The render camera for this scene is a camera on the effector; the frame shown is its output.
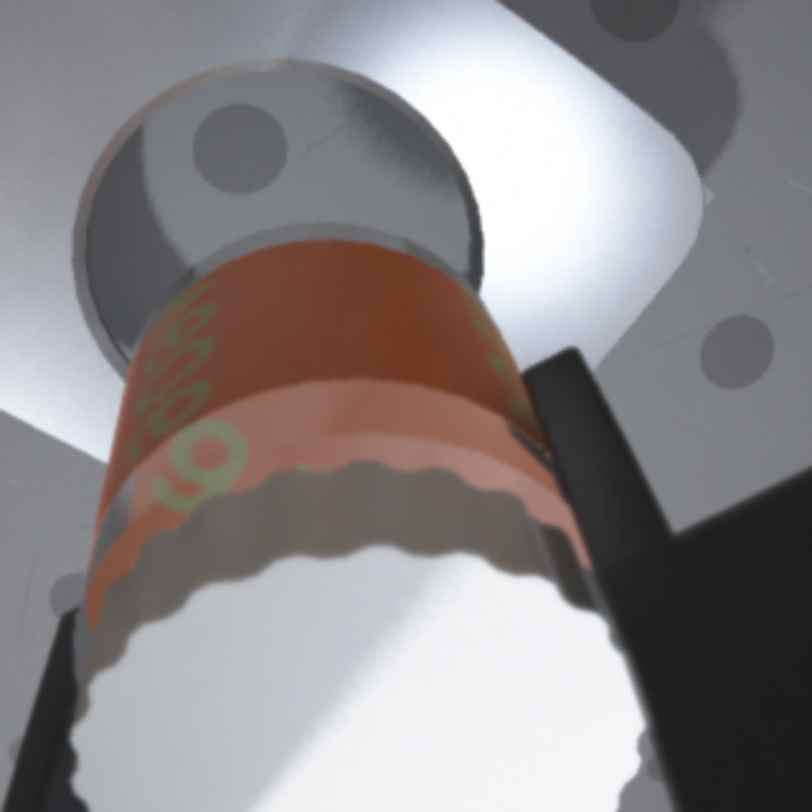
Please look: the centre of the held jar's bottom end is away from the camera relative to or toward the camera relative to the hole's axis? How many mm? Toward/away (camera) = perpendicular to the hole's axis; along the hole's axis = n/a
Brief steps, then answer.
Leading end at (319, 398), hole at (278, 264)
Gap along the axis ≈ 27.7 mm
Pushed straight in, it lands at (314, 325)
Its miss has a component of 62.6 px away from the camera
Scale that way ≈ 5.64 px/mm
Offset = 62.6 / 5.64 = 11.1 mm
Answer: Away, 11.1 mm
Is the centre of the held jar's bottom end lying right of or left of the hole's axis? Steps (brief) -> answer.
Leading end at (319, 398), hole at (278, 264)
Gap along the axis ≈ 27.7 mm
Pushed straight in, it lands at (314, 325)
Its miss has a component of 34.9 px right
Scale that way ≈ 6.09 px/mm
Offset = 34.9 / 6.09 = 5.7 mm
Answer: Right
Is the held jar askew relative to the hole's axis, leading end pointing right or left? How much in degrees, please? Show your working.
Leading end at (319, 398)
50 mm back along its center line: (345, 629)
If it were straight, that would be at (332, 615)
The difference has a component of 13.3 px right
At about 9.67 px/mm, that's 13.3 / 9.67 = 1.4 mm
Its tail end leans asin(1.4 / 50) = 2° that way, so its leading end points left
Answer: Left, 2°
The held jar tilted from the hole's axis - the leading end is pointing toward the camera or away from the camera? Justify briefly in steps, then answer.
Leading end at (319, 398)
50 mm back along its center line: (345, 629)
If it were straight, that would be at (332, 615)
The difference has a component of 15.0 px away from the camera
At about 7.56 px/mm, that's 15.0 / 7.56 = 2.0 mm
Its tail end leans asin(2.0 / 50) = 2° that way, so its leading end points toward the camera
Answer: Toward
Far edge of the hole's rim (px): (283, 435)
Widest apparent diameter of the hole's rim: 389 px
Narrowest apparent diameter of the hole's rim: 362 px
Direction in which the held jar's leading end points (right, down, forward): [-0.06, -0.61, 0.79]
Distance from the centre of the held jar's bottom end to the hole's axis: 12.5 mm
